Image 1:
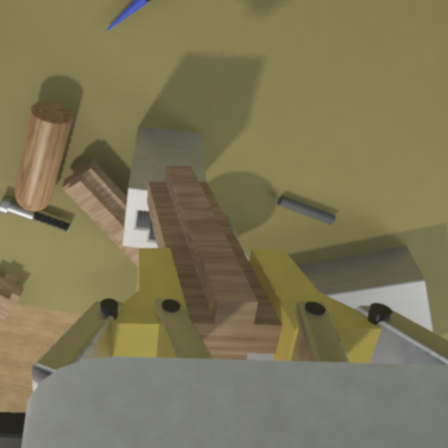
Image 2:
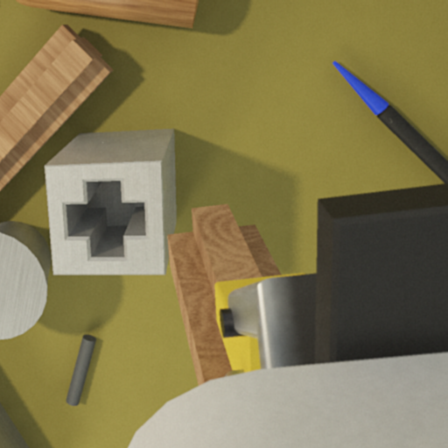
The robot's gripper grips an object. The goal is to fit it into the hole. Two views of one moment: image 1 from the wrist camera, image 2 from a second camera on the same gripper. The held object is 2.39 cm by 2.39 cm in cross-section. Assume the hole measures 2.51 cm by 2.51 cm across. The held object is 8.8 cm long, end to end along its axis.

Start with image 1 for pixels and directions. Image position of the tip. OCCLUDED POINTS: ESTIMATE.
(176, 191)
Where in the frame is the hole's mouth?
(162, 223)
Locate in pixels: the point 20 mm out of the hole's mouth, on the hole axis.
(160, 249)
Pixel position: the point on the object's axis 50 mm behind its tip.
(201, 258)
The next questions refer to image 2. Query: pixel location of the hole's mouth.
(105, 220)
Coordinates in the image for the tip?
(211, 245)
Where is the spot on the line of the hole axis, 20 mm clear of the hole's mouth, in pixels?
(95, 239)
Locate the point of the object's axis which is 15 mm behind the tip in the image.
(220, 270)
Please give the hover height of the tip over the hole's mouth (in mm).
20.0 mm
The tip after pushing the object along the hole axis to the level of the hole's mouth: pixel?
(212, 225)
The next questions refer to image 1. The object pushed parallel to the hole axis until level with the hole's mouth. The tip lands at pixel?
(176, 167)
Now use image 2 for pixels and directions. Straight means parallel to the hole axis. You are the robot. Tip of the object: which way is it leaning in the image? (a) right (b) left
b
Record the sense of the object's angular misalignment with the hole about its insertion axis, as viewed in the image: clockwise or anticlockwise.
anticlockwise
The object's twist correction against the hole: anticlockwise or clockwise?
The twist correction is clockwise.
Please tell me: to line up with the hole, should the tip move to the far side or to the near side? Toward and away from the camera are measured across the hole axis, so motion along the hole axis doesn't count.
Far side
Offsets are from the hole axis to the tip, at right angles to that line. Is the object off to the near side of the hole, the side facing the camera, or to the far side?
near
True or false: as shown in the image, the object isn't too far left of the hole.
True
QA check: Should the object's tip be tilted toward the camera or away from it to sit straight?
The tip should be tilted 5° away from the camera.
